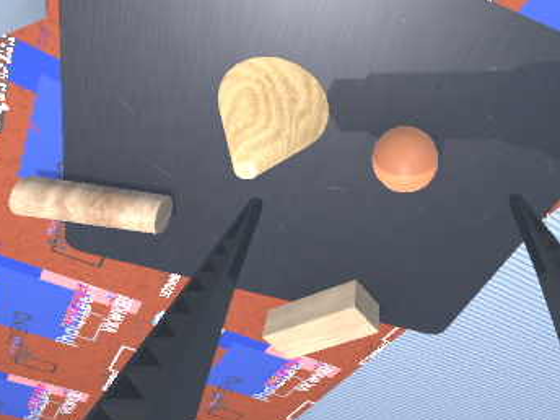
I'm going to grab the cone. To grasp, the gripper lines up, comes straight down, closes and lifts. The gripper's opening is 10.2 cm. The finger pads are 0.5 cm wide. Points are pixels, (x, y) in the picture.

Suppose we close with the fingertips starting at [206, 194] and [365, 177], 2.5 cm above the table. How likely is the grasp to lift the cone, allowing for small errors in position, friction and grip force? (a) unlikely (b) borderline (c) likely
a
